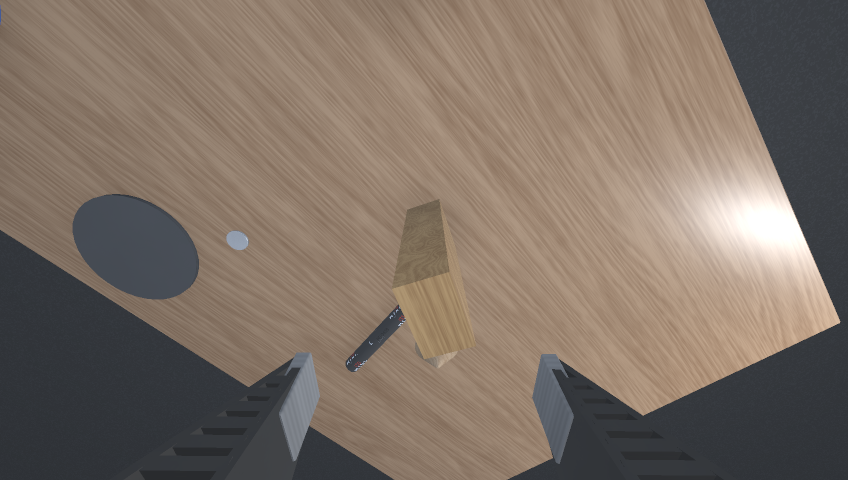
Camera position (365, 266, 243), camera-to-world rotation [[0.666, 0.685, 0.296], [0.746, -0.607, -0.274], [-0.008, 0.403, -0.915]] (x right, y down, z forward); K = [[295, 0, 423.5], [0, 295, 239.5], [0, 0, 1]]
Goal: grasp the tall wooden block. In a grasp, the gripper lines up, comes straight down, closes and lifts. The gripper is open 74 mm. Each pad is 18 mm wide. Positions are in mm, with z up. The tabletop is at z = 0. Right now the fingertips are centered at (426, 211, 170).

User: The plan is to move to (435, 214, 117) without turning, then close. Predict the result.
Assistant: It's held firmly, and lifts cleanly.

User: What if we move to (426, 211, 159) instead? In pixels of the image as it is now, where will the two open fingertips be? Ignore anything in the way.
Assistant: (326, 350) and (525, 351)

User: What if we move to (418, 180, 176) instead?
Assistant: (232, 419) and (449, 421)
